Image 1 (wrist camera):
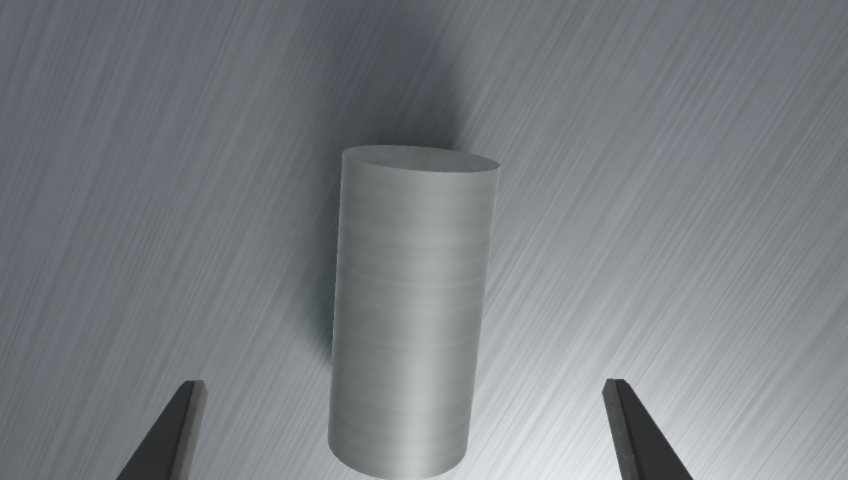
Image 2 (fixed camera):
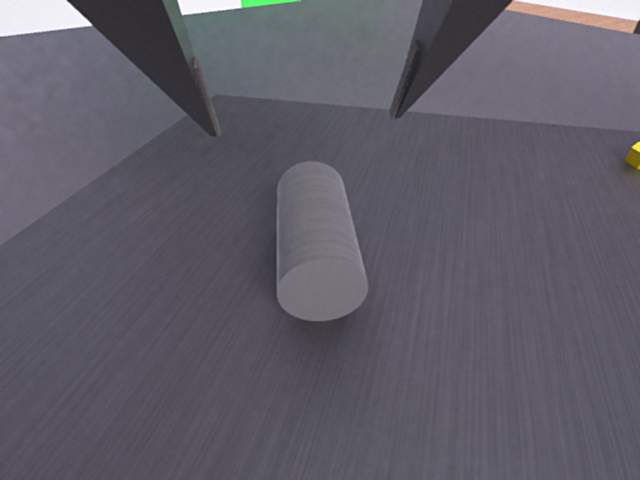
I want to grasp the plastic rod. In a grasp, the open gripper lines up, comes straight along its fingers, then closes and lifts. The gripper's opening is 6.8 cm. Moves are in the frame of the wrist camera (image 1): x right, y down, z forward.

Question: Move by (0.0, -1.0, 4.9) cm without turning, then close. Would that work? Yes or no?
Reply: Yes

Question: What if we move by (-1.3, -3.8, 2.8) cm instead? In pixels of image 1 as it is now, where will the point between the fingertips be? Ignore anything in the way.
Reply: (346, 176)

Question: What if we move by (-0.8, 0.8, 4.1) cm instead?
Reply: (378, 381)

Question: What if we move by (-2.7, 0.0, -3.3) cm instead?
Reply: (183, 442)
